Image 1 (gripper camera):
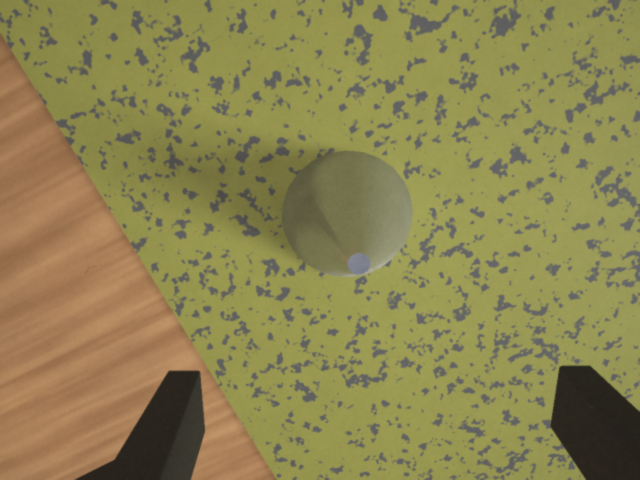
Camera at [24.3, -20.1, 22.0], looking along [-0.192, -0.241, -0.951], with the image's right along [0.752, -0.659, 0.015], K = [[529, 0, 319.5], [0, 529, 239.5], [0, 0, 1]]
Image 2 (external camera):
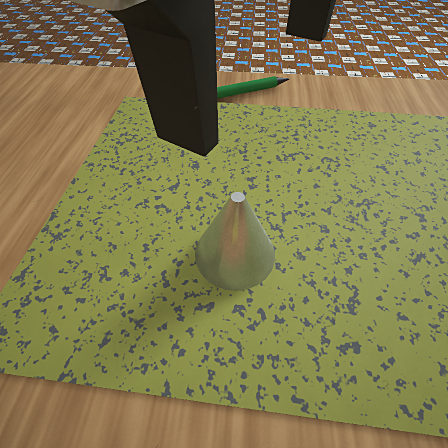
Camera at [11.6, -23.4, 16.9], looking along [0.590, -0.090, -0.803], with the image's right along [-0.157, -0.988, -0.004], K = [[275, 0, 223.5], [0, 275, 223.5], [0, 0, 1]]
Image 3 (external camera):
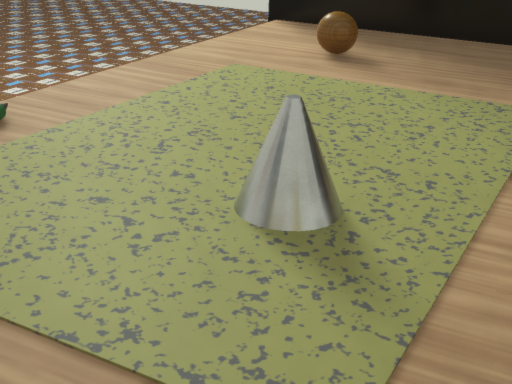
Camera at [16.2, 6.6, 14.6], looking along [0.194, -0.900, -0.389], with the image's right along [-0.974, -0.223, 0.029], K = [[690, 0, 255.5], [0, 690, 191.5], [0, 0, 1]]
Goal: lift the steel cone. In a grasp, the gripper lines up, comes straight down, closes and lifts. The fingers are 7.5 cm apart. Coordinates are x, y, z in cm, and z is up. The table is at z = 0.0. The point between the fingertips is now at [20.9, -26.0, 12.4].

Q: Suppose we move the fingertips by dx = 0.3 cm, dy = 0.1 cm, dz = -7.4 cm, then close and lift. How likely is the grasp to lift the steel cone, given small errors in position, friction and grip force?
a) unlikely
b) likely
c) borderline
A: c

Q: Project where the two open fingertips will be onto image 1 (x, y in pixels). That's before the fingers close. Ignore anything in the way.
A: [250, 266] and [468, 264]

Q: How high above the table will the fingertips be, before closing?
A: 5.0 cm
